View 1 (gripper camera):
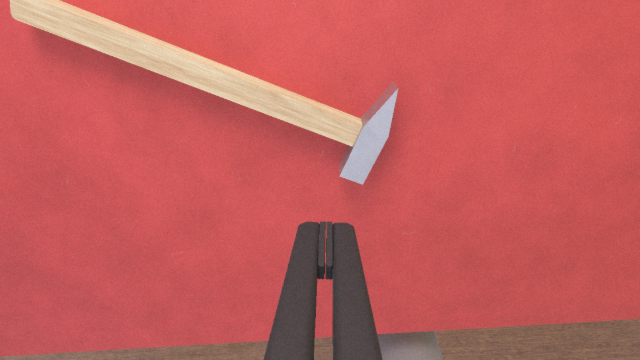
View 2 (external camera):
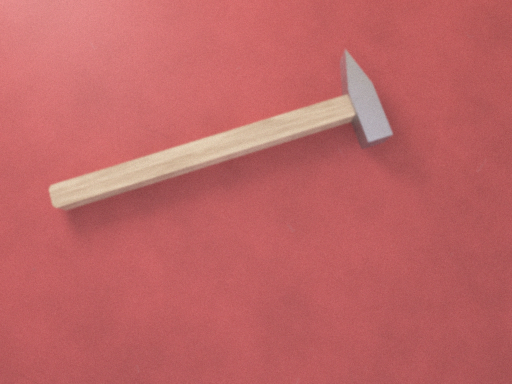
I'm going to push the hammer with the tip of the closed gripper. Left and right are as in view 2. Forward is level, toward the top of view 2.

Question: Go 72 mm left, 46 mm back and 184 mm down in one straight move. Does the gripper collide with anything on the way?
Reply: Yes.
